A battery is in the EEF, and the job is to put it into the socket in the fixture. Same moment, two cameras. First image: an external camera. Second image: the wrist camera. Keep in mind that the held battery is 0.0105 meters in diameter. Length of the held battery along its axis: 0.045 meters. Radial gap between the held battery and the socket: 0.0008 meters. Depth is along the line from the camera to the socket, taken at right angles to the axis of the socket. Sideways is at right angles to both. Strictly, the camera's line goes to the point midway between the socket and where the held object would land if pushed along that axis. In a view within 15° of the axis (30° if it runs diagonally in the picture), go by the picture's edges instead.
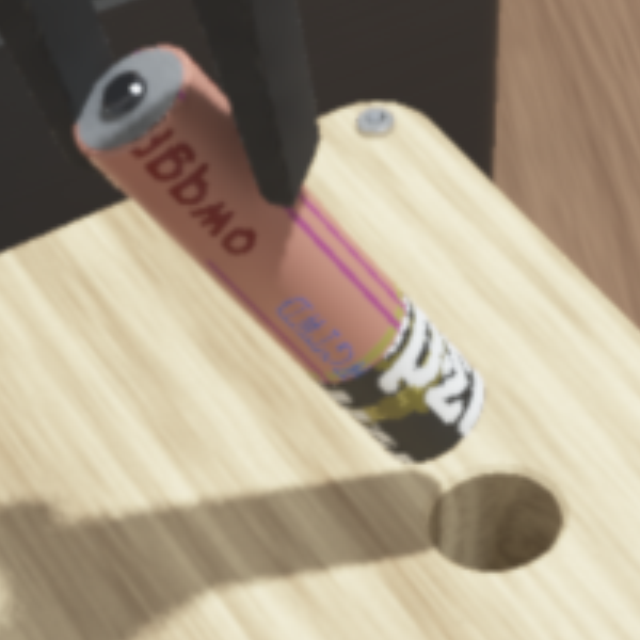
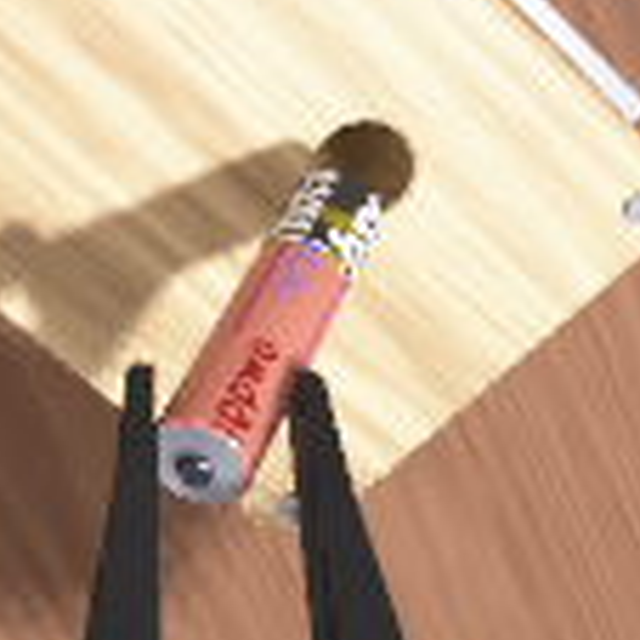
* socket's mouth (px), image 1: [494, 517]
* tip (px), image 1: [434, 415]
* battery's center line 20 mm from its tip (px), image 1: [307, 283]
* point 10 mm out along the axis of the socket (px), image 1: [486, 440]
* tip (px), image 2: [336, 209]
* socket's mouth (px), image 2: [362, 171]
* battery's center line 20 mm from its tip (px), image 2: [279, 314]
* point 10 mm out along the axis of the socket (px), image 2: [375, 203]
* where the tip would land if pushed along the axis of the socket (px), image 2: [324, 171]
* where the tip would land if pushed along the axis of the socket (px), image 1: [446, 508]
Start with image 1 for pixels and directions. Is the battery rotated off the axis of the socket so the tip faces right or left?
right
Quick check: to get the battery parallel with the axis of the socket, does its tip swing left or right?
left
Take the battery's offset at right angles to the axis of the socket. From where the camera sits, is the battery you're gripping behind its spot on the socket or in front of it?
Behind
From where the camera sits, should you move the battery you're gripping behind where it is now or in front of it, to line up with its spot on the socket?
In front
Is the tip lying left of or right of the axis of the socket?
left
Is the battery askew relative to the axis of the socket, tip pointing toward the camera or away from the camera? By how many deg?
4° away
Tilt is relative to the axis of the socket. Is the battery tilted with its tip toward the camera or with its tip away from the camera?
It's tilted 4° with its tip away from the camera.
